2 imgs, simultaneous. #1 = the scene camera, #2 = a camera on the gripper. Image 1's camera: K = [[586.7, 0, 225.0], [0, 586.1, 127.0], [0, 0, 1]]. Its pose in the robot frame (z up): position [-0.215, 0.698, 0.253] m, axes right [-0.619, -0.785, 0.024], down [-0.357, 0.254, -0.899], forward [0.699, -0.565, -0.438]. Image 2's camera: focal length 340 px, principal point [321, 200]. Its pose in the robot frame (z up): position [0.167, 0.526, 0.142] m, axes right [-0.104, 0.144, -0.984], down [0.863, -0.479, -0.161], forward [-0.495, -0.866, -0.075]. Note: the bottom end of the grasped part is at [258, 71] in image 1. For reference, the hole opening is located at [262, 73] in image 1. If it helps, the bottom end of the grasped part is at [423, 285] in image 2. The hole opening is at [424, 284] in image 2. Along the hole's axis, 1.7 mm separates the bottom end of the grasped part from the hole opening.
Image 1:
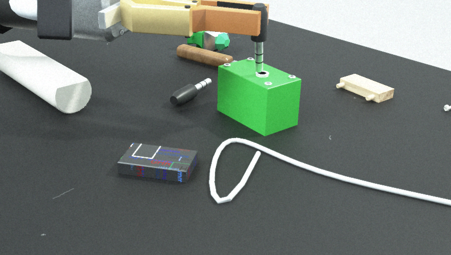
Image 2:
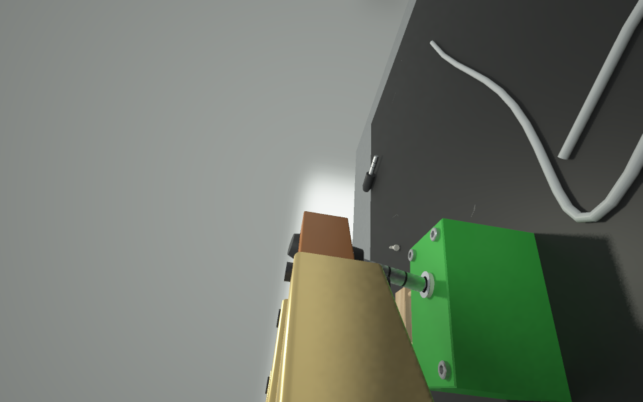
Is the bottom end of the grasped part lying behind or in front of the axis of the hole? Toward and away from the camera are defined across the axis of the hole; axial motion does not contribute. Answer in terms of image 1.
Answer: In front
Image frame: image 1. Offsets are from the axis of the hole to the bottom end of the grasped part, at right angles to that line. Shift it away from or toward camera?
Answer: Away
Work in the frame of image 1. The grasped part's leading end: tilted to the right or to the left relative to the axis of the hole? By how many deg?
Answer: 2.3 degrees right
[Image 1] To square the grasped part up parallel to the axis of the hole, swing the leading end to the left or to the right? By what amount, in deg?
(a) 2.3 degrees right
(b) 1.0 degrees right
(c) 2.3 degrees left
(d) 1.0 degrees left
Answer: c
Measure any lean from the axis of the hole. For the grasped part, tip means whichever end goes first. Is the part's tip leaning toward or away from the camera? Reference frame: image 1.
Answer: It's leaning away from the camera.
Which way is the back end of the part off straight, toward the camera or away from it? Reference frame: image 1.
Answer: Toward the camera, by 9.9°.
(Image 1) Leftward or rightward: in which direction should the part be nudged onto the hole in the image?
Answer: Rightward
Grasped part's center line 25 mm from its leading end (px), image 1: [259, 44]
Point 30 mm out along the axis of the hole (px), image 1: [264, 38]
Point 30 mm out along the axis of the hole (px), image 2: [356, 274]
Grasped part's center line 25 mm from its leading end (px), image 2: [368, 268]
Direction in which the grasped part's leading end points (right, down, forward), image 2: [0.94, 0.31, 0.15]
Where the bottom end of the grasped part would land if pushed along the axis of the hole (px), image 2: [427, 285]
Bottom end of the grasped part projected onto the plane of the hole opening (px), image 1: [258, 73]
